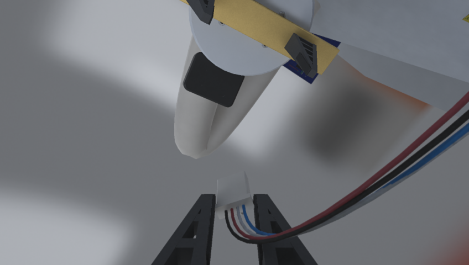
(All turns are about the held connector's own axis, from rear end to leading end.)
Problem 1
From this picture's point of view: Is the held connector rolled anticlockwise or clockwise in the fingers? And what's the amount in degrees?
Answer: 20° anticlockwise

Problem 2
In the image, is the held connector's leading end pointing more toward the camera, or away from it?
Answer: Away

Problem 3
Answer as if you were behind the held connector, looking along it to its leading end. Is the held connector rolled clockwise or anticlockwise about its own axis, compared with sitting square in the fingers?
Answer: Anticlockwise

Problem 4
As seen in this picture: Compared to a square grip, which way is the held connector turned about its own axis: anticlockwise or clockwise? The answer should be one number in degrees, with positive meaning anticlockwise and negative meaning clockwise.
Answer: 20

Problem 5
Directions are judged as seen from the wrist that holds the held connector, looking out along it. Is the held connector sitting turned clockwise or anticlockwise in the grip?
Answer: Anticlockwise
